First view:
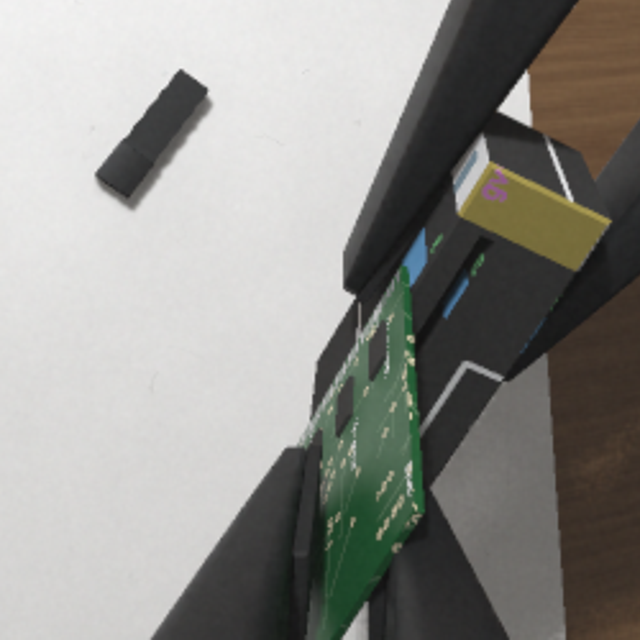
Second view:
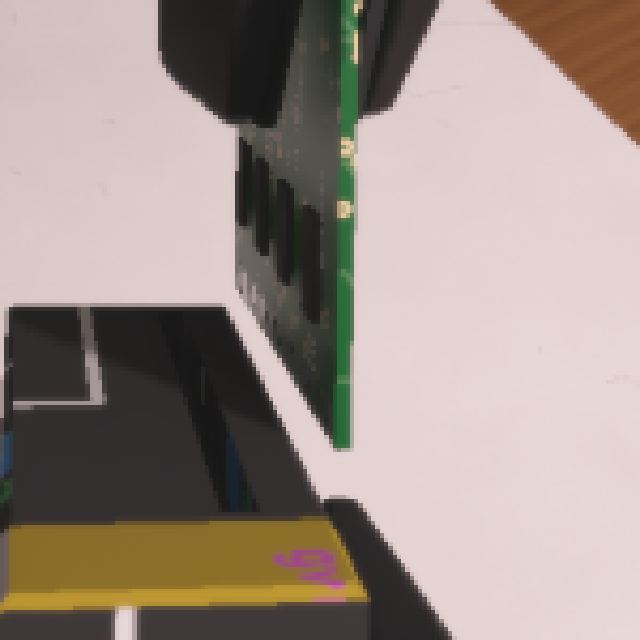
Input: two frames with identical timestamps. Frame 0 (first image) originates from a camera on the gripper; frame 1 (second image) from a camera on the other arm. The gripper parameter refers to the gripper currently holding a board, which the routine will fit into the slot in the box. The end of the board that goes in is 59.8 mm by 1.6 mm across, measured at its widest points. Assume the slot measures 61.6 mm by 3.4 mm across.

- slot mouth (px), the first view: [414, 353]
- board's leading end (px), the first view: [339, 377]
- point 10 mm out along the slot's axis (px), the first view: [415, 387]
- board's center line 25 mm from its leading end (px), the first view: [334, 470]
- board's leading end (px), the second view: [282, 354]
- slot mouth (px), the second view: [198, 392]
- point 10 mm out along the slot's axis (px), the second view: [202, 296]
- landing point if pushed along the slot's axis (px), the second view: [282, 356]
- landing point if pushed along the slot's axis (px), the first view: [339, 376]
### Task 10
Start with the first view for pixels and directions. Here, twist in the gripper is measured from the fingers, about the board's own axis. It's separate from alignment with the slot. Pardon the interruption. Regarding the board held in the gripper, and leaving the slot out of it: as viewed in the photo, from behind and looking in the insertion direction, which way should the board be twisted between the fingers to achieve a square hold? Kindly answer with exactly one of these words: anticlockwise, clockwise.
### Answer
anticlockwise
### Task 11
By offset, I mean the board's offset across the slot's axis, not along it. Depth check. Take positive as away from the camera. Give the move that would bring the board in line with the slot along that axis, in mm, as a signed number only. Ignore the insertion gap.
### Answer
-5.8
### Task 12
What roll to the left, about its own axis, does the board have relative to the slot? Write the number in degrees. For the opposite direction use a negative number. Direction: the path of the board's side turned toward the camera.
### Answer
1
